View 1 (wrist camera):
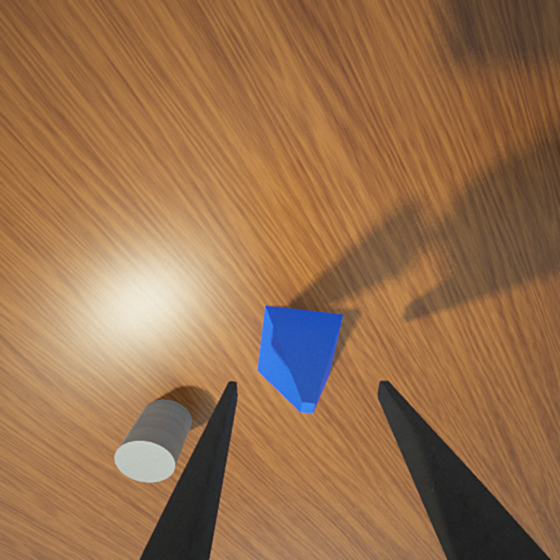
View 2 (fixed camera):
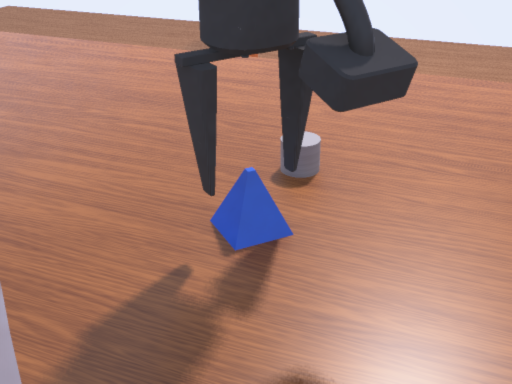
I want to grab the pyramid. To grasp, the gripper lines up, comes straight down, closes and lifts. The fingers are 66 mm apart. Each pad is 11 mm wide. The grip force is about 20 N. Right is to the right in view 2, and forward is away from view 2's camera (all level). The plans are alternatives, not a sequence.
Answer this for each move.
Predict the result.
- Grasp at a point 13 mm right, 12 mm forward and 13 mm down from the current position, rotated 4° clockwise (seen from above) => It's held firmly, and lifts cleanly.
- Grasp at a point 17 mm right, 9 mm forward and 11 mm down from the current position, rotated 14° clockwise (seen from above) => It's held firmly, and lifts cleanly.
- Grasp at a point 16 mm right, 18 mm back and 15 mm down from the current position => The fingers miss it, and close on air.
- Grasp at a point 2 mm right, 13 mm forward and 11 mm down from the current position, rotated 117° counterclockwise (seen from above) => It slips out as the fingers close.
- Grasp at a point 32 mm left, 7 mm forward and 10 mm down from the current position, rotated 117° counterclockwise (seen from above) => A finger hits the pyramid on the way in.
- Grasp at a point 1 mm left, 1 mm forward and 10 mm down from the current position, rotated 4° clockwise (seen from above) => It's held firmly, and lifts cleanly.
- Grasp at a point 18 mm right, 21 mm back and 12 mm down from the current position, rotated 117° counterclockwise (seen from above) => A finger hits the pyramid on the way in.
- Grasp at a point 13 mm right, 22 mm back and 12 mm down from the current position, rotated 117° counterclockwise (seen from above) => A finger catches its edge, and pushes it aside.
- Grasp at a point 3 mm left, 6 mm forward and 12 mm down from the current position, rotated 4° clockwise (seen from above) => It's held firmly, and lifts cleanly.
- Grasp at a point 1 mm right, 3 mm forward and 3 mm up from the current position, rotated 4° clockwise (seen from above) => It's held firmly, and lifts cleanly.
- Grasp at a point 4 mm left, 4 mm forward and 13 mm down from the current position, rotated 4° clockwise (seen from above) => It's held firmly, and lifts cleanly.
